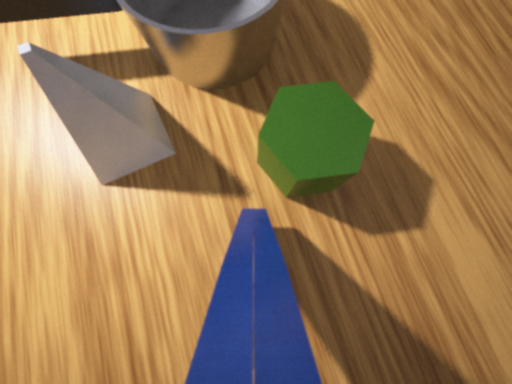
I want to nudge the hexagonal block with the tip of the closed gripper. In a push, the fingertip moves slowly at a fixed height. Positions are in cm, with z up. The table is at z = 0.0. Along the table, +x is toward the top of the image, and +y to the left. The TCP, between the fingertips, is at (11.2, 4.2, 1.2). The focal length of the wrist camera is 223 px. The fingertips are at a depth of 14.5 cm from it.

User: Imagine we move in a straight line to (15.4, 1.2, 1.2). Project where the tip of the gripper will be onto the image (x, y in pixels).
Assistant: (296, 157)

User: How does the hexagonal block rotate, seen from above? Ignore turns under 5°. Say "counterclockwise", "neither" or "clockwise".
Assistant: neither
